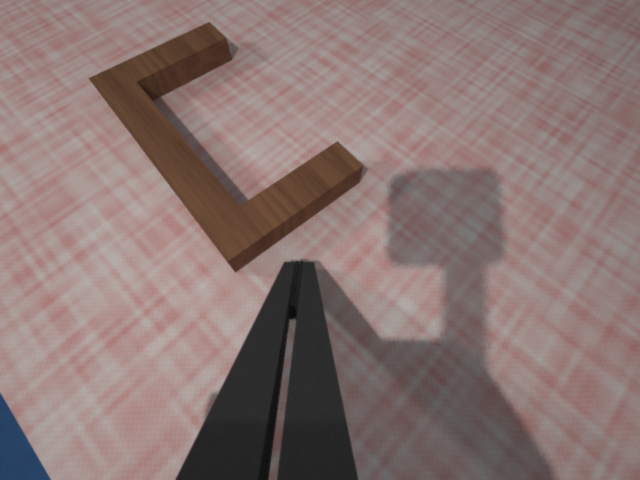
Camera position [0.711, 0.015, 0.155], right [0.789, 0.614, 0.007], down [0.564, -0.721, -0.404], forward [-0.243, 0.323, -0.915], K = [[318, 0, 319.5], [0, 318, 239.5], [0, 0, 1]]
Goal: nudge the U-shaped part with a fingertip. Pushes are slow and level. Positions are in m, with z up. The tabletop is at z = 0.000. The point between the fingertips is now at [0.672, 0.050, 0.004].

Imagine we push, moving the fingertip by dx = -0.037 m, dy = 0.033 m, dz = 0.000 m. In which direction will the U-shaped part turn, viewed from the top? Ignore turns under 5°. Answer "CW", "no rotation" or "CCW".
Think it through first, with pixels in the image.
The push goes from [299, 267] to [285, 185].
In the image, it goes mostly up.
The center of mass is at [201, 139]. Projected to the push's height, it's at [204, 144].
The push's line passes right of the center of mass.
Pushing up, right of the center of mass, turns it counterclockwise.
Answer: CCW

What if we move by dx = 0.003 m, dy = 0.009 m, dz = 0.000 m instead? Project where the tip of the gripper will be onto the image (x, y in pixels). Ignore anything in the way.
[314, 257]

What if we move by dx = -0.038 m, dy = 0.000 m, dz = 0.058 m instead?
[208, 152]
